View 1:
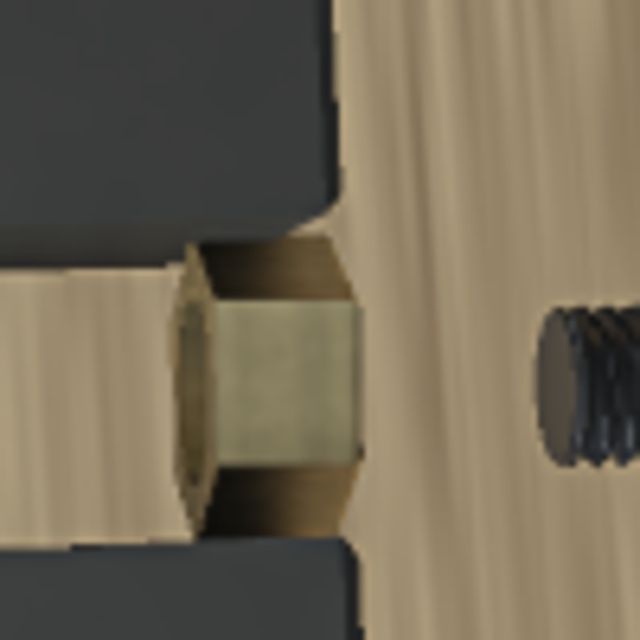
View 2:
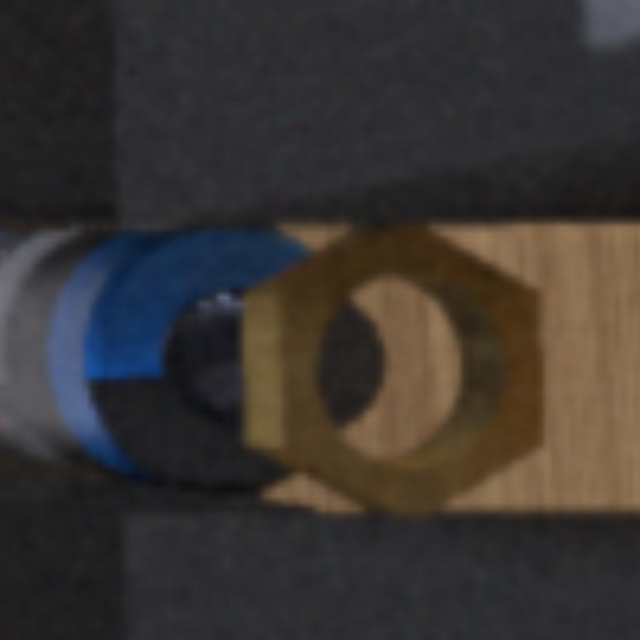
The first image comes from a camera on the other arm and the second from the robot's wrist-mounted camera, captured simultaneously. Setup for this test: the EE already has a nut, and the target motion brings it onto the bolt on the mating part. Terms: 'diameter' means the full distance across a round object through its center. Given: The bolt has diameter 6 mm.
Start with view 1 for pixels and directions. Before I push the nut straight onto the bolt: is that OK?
Yes. It's lined up and straight, so slide it straight on.
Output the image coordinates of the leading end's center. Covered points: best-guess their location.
(335, 388)
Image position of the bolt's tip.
(554, 386)
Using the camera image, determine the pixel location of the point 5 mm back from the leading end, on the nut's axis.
(195, 389)
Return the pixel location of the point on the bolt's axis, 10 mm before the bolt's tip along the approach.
(279, 390)
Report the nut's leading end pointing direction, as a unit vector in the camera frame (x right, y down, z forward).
[0.99, 0.00, 0.12]
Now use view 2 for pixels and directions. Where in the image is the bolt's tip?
(316, 362)
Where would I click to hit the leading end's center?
(369, 366)
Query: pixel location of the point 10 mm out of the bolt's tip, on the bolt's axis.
(392, 367)
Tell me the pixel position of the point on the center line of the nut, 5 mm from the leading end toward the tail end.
(410, 370)
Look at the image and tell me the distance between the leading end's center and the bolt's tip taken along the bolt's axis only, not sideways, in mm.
8.0
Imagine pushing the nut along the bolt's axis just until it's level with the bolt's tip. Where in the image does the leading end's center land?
(309, 362)
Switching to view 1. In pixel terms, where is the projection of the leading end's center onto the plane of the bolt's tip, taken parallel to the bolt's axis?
(556, 385)
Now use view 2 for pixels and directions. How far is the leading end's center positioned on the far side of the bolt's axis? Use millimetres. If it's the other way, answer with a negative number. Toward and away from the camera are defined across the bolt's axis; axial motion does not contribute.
-0.3
